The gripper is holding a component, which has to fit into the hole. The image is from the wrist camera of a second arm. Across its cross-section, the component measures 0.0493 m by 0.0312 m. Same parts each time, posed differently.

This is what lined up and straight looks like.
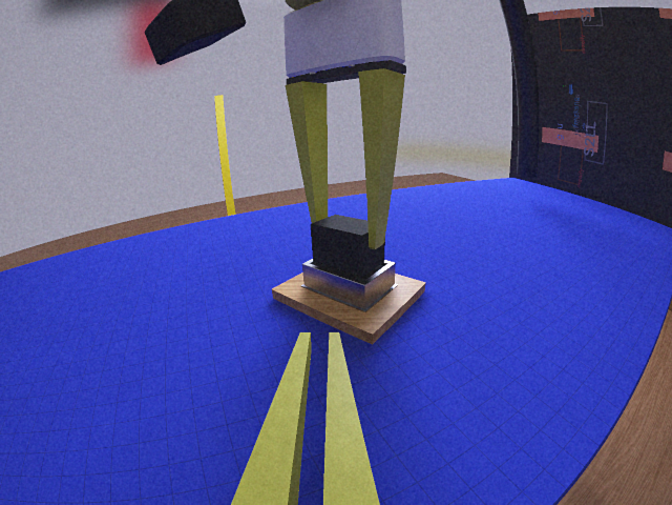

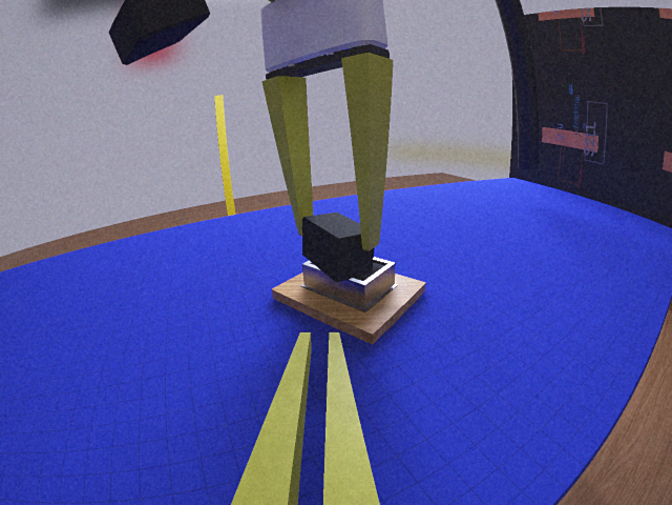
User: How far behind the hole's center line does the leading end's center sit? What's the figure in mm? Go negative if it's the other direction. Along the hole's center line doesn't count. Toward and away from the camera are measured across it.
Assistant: -14

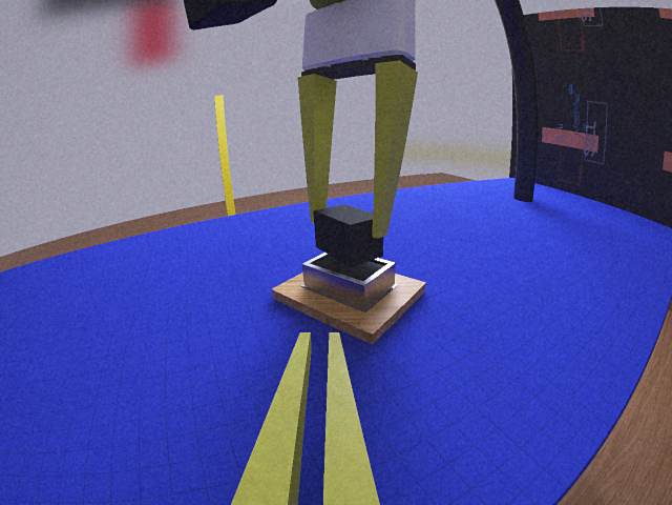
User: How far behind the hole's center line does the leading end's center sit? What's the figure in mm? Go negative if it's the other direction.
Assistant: 3

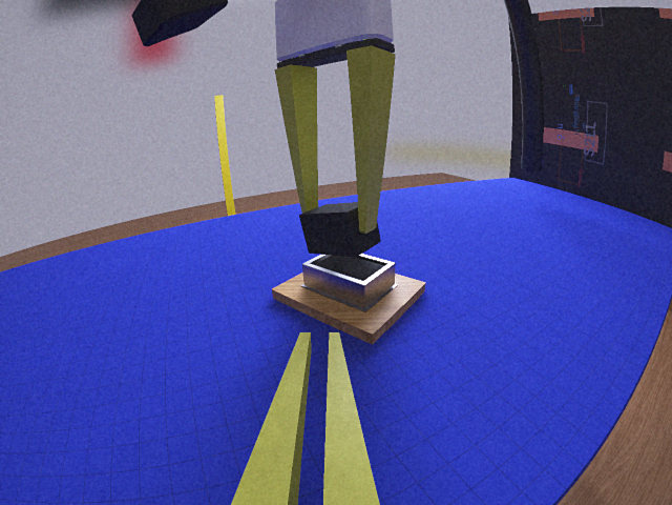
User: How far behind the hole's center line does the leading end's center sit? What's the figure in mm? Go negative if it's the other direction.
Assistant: -4

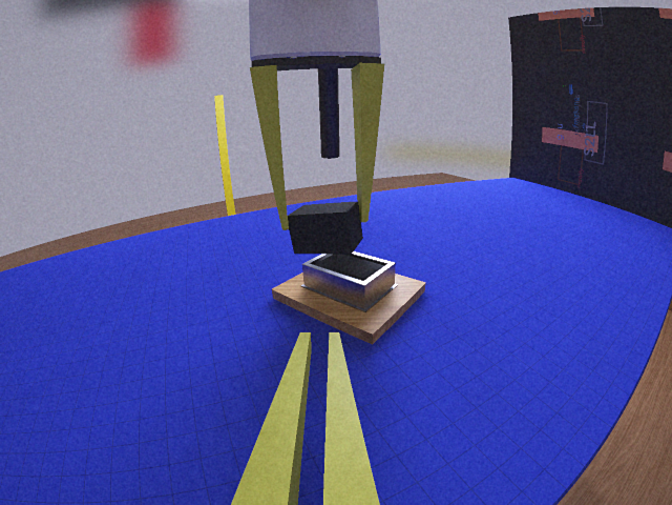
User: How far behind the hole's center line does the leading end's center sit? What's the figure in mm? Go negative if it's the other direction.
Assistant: 7

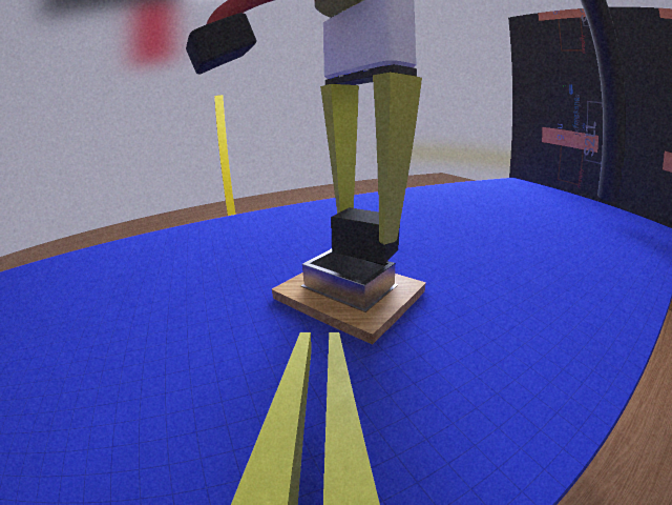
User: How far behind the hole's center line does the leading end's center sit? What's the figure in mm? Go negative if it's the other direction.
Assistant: 20

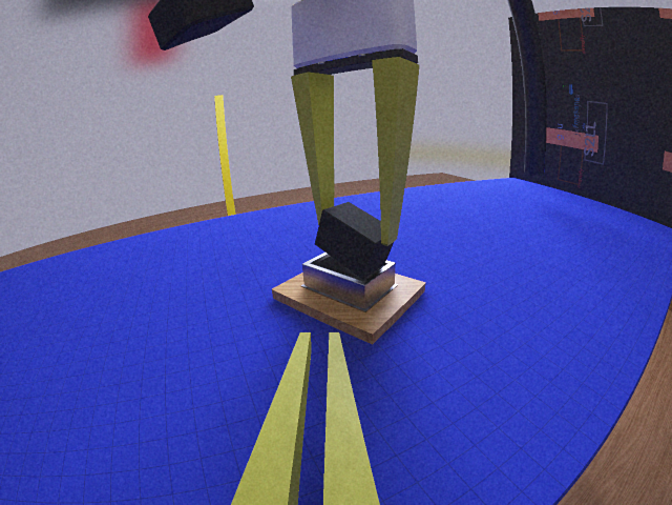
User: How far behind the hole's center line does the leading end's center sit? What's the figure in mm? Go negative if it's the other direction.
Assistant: -2

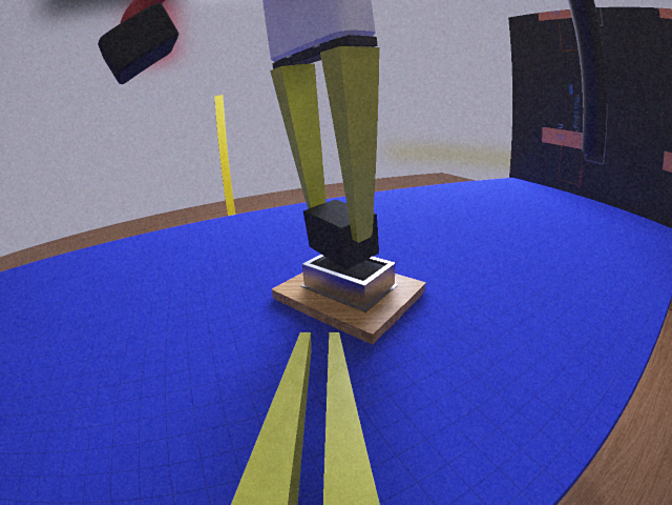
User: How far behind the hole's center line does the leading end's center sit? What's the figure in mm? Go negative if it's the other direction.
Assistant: -6
